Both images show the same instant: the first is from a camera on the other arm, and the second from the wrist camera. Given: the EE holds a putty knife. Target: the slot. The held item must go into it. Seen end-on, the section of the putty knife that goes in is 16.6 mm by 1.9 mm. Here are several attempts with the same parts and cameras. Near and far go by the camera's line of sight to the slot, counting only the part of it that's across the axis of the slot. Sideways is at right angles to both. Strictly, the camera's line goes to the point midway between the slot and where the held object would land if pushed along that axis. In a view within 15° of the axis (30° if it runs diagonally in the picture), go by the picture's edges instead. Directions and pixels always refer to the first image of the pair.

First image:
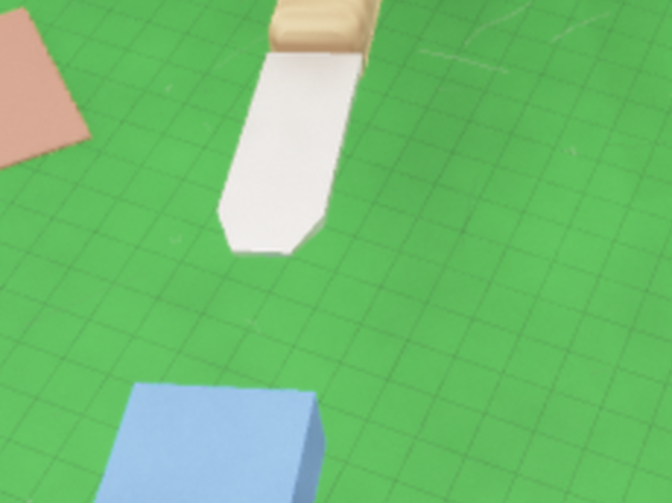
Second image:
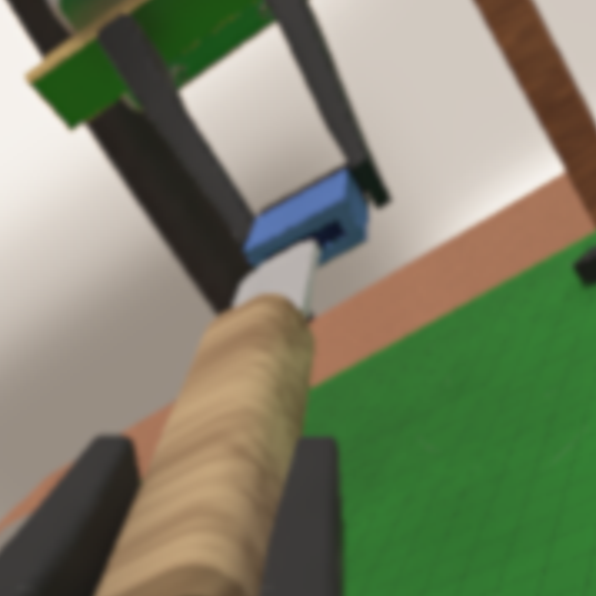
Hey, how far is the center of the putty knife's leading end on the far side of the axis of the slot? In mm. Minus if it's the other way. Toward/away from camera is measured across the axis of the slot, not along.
-5.3

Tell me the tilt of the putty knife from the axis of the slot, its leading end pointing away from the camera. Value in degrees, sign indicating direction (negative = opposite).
0

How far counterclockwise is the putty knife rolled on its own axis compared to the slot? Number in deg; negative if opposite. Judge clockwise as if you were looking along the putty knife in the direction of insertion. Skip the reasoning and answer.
1
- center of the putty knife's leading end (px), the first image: [261, 253]
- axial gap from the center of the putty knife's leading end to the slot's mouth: 25.8 mm

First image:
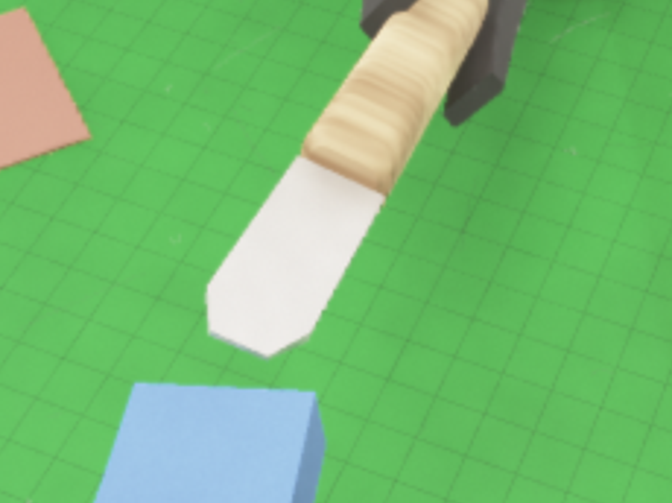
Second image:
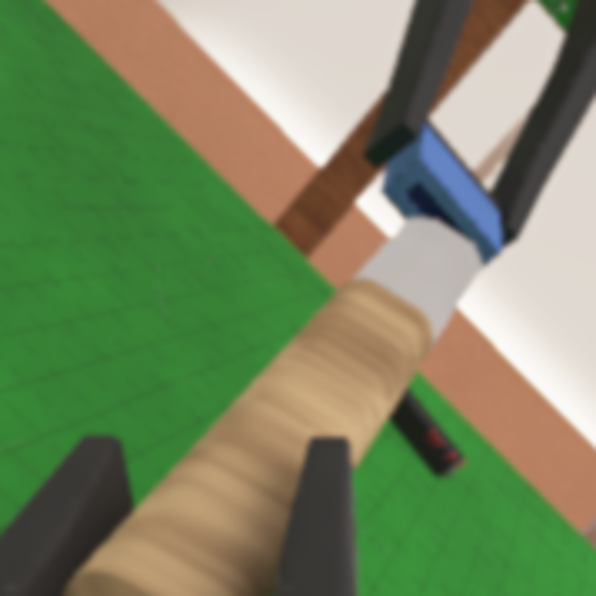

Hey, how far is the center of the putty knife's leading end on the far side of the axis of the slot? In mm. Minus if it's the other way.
-1.9

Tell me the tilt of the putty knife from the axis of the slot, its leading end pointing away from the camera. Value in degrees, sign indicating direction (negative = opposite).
-6

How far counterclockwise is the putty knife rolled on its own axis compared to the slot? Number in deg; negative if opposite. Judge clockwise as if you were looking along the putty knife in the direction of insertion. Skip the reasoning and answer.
20
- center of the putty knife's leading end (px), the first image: [238, 345]
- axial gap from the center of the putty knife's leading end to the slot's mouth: 10.3 mm

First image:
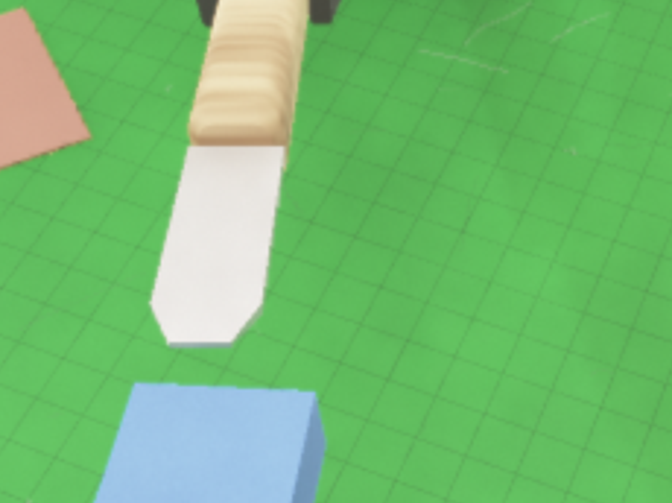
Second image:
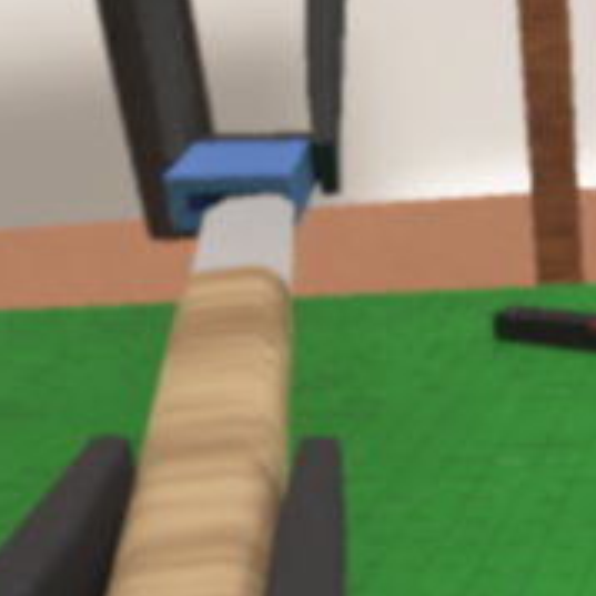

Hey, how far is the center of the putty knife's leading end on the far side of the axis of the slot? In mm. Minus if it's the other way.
-0.3

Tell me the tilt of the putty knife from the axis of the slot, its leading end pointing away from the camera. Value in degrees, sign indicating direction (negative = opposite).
-7

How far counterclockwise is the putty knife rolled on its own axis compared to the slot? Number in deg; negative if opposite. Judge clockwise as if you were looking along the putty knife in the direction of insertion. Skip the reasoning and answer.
3
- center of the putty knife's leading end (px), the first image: [200, 345]
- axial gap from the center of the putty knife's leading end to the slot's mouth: 9.4 mm

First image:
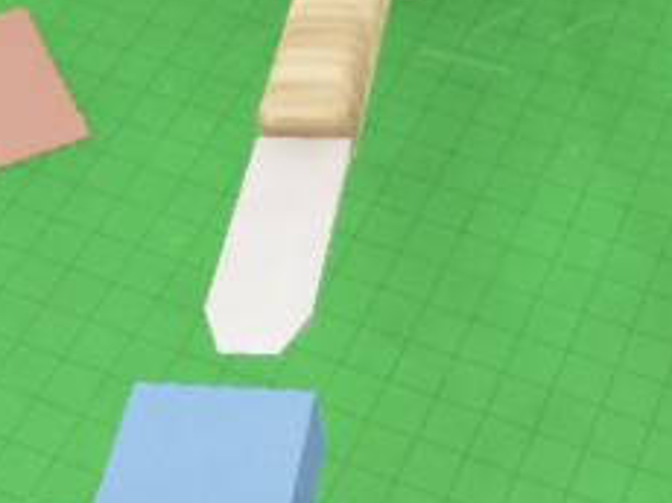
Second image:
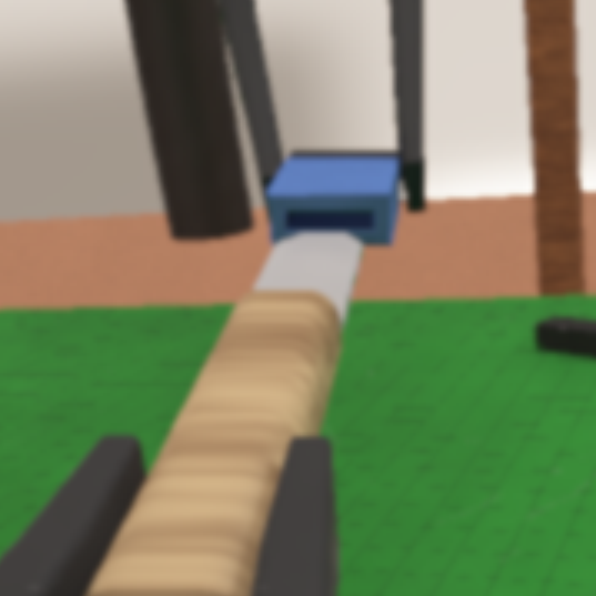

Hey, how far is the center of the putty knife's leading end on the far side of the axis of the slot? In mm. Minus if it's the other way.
0.0

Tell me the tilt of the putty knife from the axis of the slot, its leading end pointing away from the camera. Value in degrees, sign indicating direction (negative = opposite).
0

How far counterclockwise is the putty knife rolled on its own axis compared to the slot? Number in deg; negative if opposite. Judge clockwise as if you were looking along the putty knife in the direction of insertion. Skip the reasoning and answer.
0
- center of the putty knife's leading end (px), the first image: [248, 355]
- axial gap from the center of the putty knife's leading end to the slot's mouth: 10.8 mm

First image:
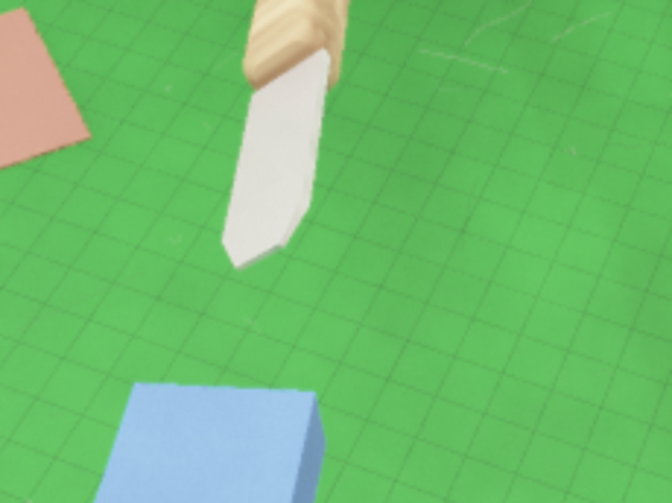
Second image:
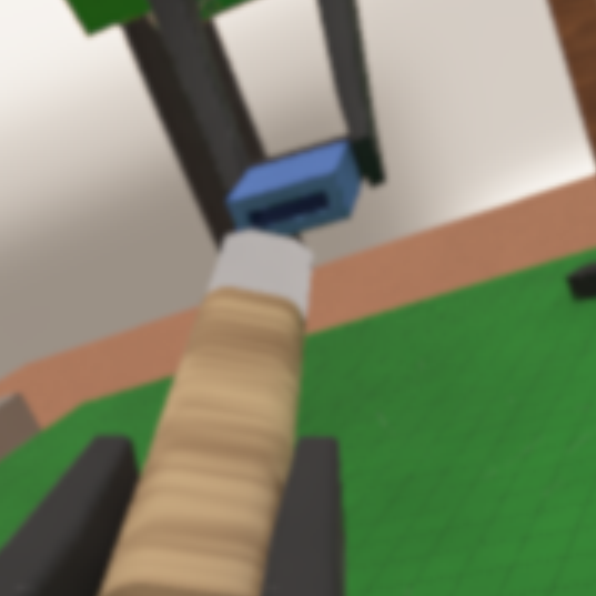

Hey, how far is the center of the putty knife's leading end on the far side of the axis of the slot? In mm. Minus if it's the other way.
-1.2

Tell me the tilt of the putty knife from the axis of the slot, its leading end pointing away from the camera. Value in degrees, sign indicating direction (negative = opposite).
-4

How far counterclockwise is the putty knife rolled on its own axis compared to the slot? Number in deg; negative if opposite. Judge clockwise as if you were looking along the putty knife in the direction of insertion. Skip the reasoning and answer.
-28
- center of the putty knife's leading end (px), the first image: [259, 257]
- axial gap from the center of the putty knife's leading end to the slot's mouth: 29.1 mm
